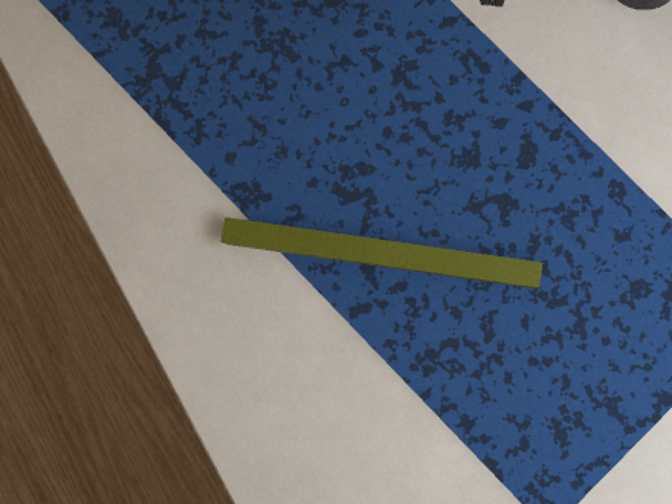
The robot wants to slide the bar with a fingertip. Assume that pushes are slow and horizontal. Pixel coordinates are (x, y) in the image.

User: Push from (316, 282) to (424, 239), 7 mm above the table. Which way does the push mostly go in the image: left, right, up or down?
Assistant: right

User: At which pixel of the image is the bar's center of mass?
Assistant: (382, 253)

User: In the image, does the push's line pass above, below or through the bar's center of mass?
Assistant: Through it

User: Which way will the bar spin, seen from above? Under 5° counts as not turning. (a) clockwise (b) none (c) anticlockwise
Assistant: b
